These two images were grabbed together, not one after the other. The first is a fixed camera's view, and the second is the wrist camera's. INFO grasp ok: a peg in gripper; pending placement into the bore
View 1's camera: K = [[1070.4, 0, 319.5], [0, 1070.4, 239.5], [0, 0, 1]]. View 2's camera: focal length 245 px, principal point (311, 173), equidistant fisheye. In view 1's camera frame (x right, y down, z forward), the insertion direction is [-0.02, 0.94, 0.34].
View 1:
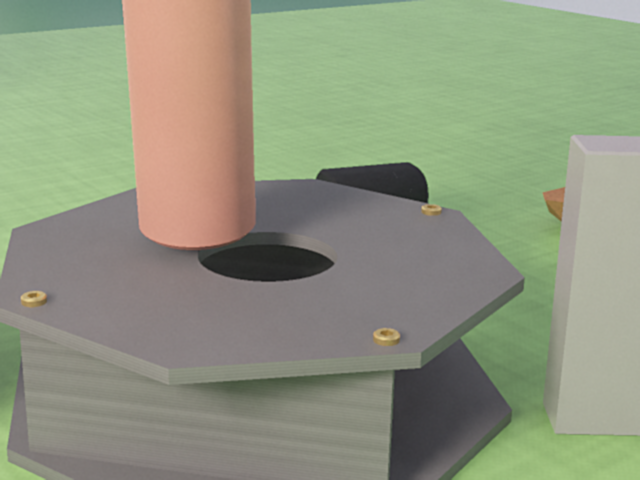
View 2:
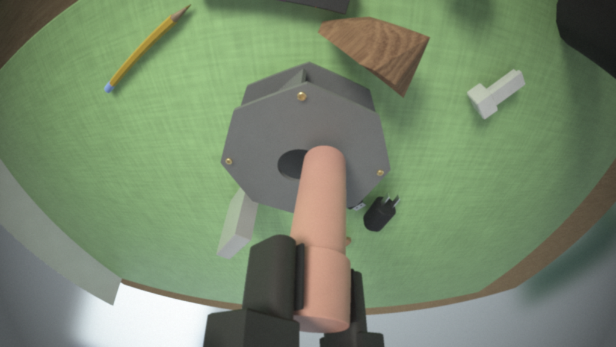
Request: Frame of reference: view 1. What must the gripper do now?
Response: Swing the peg's back end 5 deg farther from the camera, pivoting on its tip. Shift the peg 17 mm right and 10 mm closer to the camera. Then guide it straight in.
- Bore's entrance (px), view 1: (267, 255)
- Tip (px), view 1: (198, 227)
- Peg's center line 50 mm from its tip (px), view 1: (188, 26)
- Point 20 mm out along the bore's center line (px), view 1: (268, 175)
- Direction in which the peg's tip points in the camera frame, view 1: [0.00, 0.90, 0.43]
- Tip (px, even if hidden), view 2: (324, 161)
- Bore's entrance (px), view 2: (300, 166)
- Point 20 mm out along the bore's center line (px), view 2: (298, 187)
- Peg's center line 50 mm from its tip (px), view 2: (319, 219)
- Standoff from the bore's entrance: 4 mm
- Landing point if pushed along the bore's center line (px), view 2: (324, 157)
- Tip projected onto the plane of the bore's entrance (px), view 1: (198, 241)
